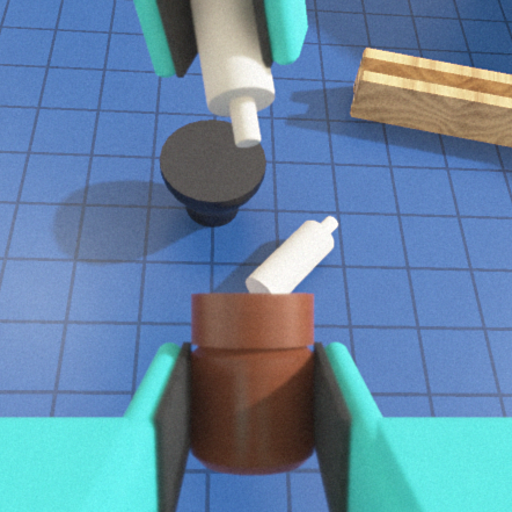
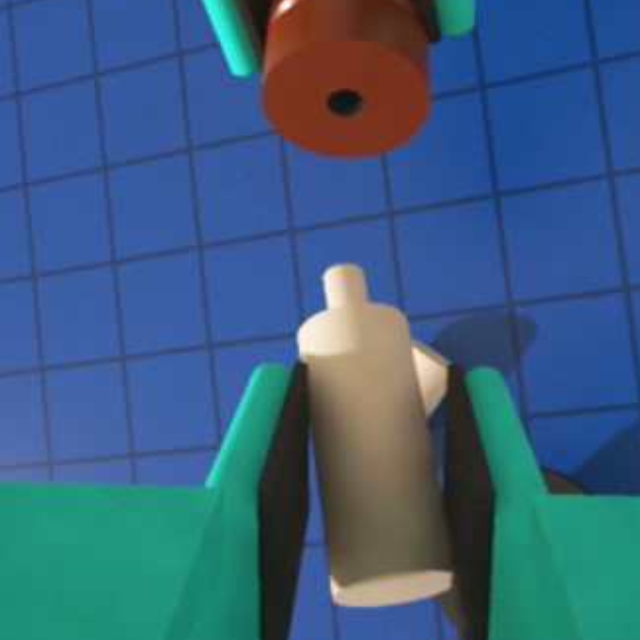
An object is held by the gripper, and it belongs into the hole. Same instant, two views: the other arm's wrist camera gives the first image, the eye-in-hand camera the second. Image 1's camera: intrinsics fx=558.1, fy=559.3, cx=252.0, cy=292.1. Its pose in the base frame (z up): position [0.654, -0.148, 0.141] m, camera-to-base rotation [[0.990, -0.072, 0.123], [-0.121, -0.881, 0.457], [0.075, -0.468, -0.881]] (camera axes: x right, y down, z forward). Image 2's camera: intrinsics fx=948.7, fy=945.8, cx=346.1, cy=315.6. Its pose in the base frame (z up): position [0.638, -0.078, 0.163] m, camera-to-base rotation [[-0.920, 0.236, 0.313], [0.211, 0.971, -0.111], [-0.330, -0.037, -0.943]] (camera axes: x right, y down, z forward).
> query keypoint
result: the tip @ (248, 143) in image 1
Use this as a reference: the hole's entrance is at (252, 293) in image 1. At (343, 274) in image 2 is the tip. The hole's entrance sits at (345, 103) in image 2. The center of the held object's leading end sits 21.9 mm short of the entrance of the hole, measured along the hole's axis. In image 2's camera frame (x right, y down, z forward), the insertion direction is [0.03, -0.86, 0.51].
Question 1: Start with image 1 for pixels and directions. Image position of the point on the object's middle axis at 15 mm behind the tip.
(231, 44)
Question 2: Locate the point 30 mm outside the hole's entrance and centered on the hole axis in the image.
(252, 88)
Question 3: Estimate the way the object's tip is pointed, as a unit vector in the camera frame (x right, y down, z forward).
[0.16, 0.98, -0.07]
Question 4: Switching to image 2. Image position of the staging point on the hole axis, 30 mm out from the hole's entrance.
(335, 353)
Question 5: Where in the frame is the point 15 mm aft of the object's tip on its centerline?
(367, 420)
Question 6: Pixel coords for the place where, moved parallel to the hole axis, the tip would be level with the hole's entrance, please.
(350, 99)
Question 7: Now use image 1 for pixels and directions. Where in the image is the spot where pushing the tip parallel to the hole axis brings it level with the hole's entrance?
(248, 293)
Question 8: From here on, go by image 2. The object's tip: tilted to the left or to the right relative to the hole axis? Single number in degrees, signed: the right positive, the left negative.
-9.9
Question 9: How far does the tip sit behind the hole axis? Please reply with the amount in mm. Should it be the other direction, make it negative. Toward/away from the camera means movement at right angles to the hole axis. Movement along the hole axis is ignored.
-0.6
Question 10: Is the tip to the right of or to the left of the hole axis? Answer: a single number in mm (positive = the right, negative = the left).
+0.5
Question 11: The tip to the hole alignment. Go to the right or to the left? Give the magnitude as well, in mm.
Left, 0.5 mm
